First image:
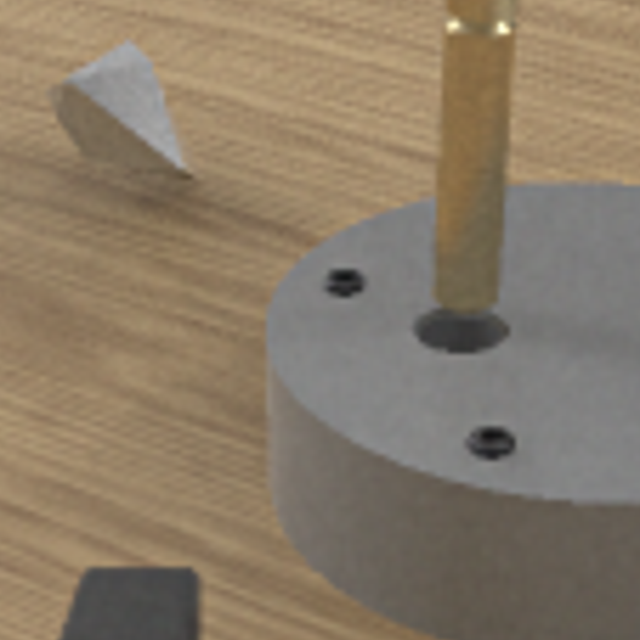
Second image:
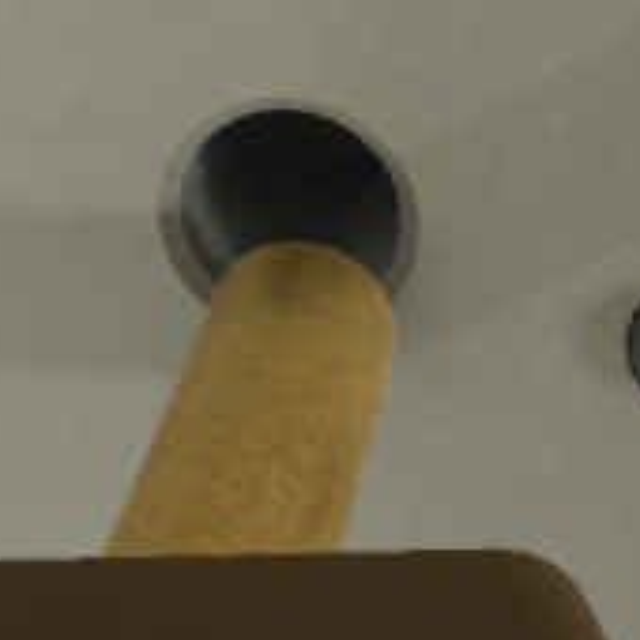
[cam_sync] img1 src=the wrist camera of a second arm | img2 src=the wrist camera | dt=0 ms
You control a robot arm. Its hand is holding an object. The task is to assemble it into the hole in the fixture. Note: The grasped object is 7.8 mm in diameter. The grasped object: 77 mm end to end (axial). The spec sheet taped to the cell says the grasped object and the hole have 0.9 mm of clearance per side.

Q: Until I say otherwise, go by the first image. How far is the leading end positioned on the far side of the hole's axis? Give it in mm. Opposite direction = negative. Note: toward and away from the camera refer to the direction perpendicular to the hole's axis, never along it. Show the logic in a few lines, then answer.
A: The first image: leading end at [465, 300], hole at [460, 329]
The second image: leading end at [305, 319], hole at [287, 220]
Let g be the gap along the axis, d the offset away from the first image's camera, and s the offset to the right in the first image
s ≈ 0.4 mm
In the first image it looks 3.4 mm out along the axis: 0.88 g + 0.48 d = 3.4
In the second image it looks 2.0 mm across the axis (right is positive): 0.62 d - 0.79 s = 2.0
Solving: g = 1.8 mm, d = 3.7 mm
So: 3.7

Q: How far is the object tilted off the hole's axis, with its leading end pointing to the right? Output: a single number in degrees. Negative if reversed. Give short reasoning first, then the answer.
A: Leading end at [465, 300]
30 mm back along its center line: [478, 56]
If it were straight, that would be at [472, 55]
The difference has a component of 6.4 px to the right
At about 9.3 px/mm, that's 6.4 / 9.3 = 0.7 mm
Its rear end leans asin(0.7 / 30) = 1° that way, so its leading end points to the left
So: -1

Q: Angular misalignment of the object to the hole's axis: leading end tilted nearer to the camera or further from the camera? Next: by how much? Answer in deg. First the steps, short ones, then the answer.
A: Leading end at [465, 300]
30 mm back along its center line: [478, 56]
If it were straight, that would be at [472, 55]
The difference has a component of 1.3 px nearer to the camera
At about 3.52 px/mm, that's 1.3 / 3.52 = 0.4 mm
Its rear end leans asin(0.4 / 30) = 1° that way, so its leading end points further from the camera
So: further, 1°
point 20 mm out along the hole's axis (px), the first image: [465, 169]
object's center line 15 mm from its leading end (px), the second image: [246, 490]
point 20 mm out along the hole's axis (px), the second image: [215, 440]
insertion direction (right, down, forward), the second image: [0.28, -0.24, 0.93]
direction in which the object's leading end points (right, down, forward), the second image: [0.30, -0.24, 0.92]
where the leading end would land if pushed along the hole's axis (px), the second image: [310, 302]
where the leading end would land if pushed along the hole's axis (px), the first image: [464, 314]

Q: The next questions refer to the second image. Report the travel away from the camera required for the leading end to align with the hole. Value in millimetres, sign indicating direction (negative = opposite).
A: -3.3

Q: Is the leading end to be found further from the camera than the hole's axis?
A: yes
